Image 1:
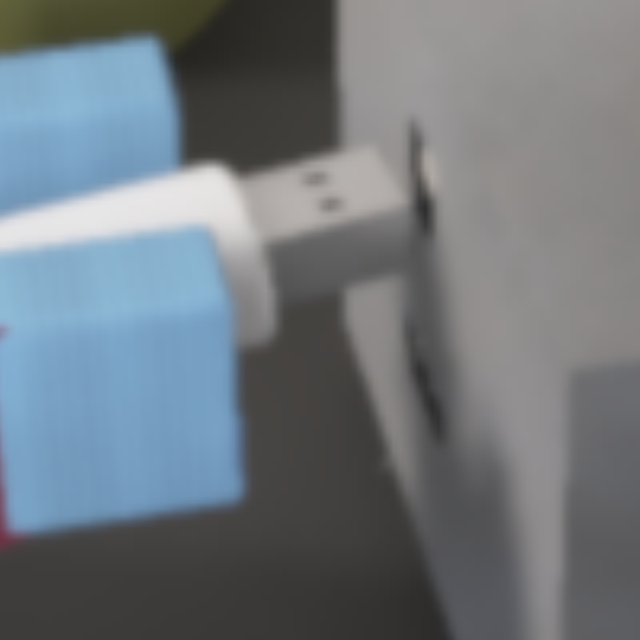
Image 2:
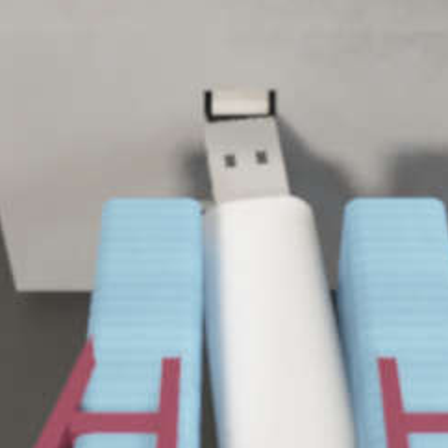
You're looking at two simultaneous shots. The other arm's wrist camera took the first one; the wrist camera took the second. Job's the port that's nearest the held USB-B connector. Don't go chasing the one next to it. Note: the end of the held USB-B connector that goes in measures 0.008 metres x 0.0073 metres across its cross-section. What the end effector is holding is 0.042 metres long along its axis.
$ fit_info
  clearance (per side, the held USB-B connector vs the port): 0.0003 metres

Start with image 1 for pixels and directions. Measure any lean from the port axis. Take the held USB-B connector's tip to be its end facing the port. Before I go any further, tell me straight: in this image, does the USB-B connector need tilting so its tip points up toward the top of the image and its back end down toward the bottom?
No
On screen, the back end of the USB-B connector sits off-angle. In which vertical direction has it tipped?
Down
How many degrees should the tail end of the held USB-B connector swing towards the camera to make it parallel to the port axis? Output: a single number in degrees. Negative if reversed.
-4.0
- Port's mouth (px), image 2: [240, 112]
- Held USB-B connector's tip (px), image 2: [239, 138]
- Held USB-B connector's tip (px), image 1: [398, 211]
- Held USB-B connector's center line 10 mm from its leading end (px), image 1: [272, 245]
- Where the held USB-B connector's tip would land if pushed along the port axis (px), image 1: [421, 208]
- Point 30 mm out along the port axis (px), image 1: [25, 237]
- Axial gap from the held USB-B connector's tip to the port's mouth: 2 mm
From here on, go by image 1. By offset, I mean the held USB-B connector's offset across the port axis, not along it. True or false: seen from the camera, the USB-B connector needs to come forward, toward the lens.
True
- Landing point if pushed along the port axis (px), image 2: [239, 126]
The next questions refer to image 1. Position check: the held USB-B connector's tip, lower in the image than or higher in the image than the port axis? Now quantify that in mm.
2 mm lower
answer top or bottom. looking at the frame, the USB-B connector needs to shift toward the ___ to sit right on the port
top
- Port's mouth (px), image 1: [422, 183]
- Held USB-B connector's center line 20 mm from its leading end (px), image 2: [264, 293]
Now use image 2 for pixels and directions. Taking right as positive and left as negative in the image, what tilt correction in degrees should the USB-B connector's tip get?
7.3°
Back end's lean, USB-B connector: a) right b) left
a
